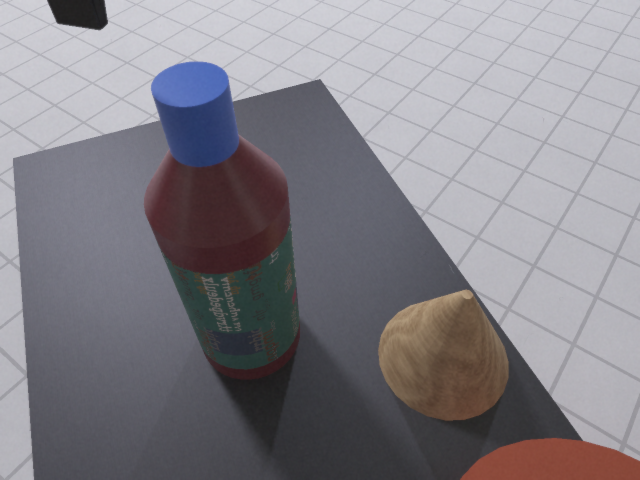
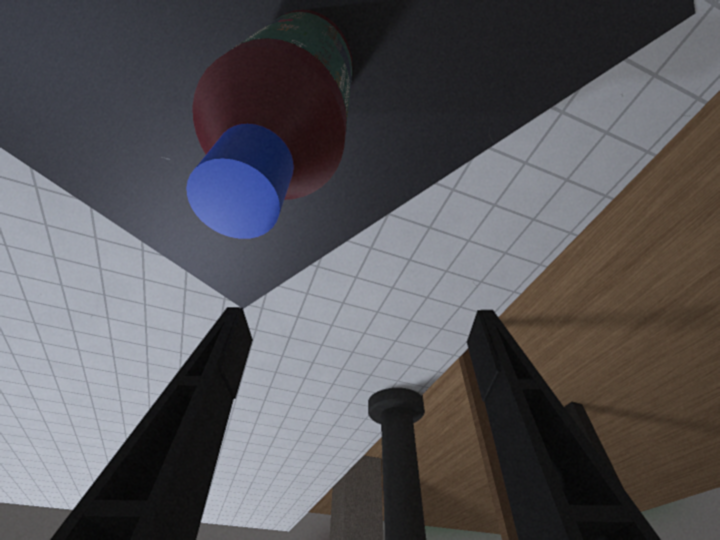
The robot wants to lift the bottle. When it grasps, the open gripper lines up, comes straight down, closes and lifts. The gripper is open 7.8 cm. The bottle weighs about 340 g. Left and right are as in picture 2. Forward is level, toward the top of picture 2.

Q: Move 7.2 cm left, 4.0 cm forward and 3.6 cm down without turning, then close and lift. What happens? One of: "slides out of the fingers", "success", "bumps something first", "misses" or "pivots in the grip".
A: bumps something first
